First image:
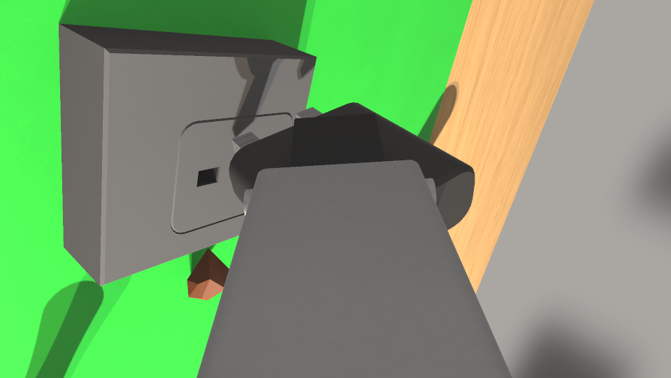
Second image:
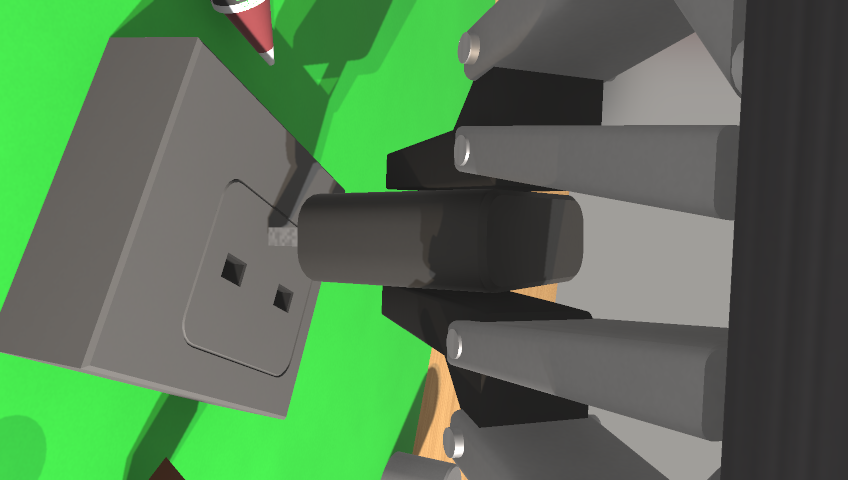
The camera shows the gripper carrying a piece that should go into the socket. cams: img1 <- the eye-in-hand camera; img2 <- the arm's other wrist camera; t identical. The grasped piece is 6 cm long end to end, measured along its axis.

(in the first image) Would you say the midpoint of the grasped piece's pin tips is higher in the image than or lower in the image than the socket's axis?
higher
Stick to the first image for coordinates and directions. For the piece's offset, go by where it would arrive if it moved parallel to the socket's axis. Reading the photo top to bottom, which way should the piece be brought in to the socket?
Toward the bottom
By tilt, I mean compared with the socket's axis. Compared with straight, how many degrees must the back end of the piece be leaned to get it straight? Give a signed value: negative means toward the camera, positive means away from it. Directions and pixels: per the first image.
+13°
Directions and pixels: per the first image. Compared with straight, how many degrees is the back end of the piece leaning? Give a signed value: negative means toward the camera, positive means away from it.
-13°
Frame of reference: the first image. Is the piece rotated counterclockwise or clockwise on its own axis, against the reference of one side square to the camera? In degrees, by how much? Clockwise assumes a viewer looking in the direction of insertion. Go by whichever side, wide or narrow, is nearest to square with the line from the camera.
clockwise, 36°
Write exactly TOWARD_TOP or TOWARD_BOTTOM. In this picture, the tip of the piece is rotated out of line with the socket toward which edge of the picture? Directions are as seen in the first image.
TOWARD_TOP
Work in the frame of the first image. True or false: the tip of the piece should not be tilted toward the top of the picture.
True
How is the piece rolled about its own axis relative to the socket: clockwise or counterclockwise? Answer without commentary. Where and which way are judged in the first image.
counterclockwise
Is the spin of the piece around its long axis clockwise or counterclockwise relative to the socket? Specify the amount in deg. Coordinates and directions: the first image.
counterclockwise, 22°
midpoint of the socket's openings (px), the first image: (237, 170)
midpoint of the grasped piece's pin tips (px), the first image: (273, 127)
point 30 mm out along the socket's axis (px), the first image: (307, 213)
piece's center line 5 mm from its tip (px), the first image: (282, 133)
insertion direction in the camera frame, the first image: [-0.76, -0.42, 0.50]
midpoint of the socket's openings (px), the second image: (260, 285)
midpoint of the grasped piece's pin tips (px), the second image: (311, 235)
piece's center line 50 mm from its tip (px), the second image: (496, 238)
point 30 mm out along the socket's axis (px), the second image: (382, 302)
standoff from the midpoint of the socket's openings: 5 mm
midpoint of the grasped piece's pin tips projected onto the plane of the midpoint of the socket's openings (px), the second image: (294, 234)
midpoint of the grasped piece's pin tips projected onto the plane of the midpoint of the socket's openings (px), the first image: (263, 122)
